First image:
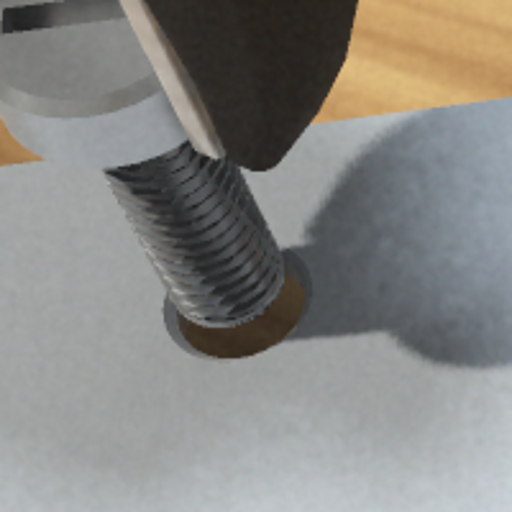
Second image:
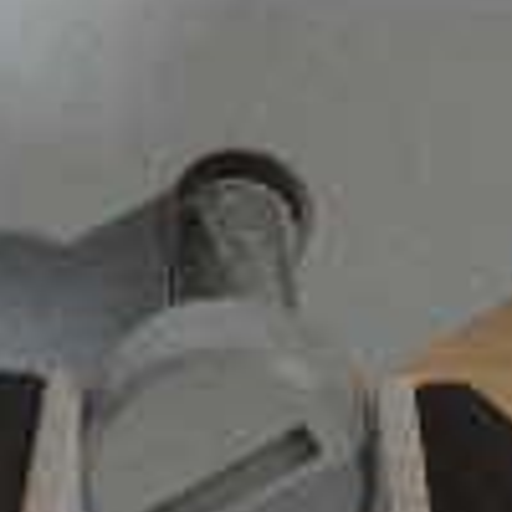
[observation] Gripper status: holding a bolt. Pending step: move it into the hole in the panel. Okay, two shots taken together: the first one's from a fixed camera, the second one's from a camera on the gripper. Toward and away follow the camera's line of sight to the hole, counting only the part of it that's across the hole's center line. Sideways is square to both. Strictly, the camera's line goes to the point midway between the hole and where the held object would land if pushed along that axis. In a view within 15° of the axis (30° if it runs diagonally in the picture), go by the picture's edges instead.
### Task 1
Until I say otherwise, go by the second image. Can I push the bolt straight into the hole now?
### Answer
Yes. It's lined up and straight, so slide it straight in.
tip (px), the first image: (229, 282)
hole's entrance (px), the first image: (237, 299)
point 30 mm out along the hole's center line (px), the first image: (93, 20)
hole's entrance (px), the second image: (234, 218)
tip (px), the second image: (234, 232)
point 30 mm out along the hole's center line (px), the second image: (227, 476)
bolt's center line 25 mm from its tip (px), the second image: (228, 444)
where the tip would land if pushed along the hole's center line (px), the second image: (235, 219)
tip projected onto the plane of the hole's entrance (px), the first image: (237, 298)
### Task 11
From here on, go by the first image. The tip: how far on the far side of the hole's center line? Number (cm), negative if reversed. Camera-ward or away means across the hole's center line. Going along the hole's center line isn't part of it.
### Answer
0.0
